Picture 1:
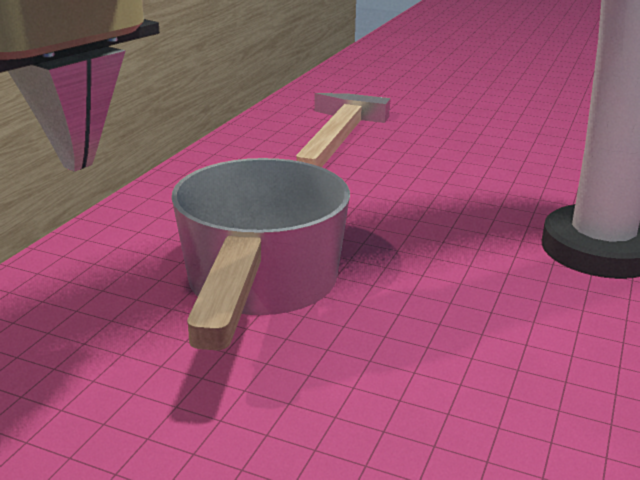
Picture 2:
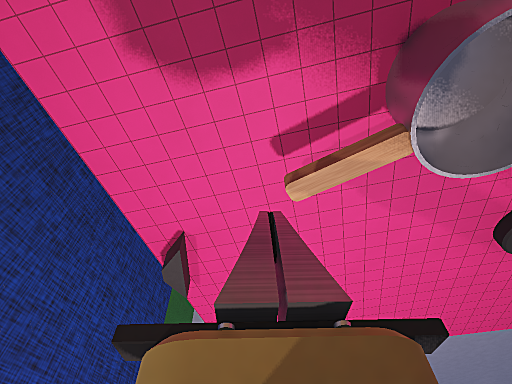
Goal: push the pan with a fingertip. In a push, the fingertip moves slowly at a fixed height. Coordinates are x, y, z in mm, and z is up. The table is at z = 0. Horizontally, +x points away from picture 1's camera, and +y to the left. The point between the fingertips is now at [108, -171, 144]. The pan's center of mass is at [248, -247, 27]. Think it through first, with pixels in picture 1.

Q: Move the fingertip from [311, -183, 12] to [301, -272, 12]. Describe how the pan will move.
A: Center of mass: [260, 246]
Path: [184, 223] to [298, 230]
Looking along the push, its line passes 56 mm left of the center of mass.
Pushing on the left turns it clockwise.
Answer: It slides, and turns clockwise by about 45° (seen from above).
